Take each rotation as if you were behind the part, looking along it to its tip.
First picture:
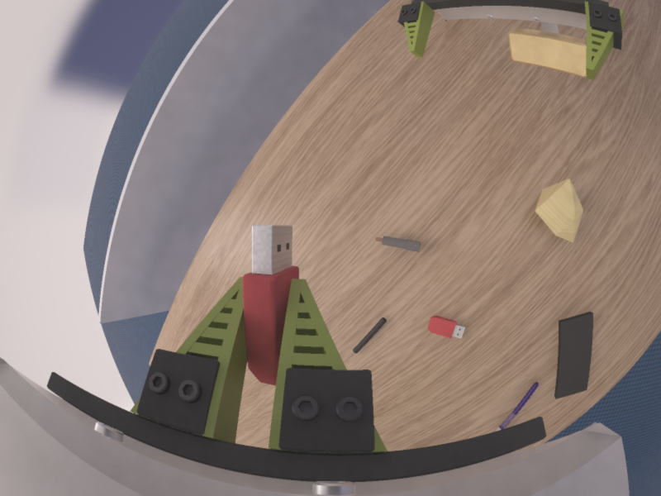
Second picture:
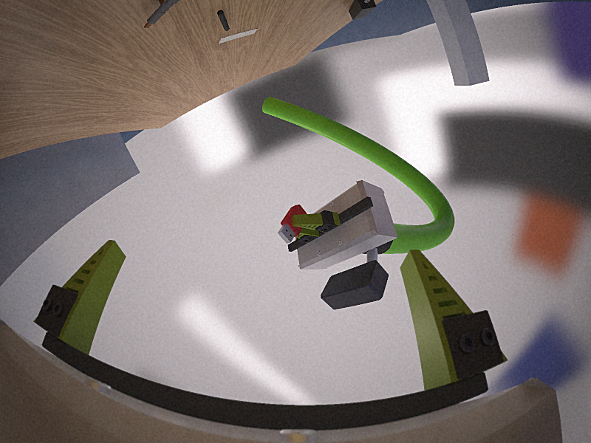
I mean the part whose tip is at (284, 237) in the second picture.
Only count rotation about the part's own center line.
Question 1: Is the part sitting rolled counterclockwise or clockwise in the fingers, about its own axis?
counterclockwise
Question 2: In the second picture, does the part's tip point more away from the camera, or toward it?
toward
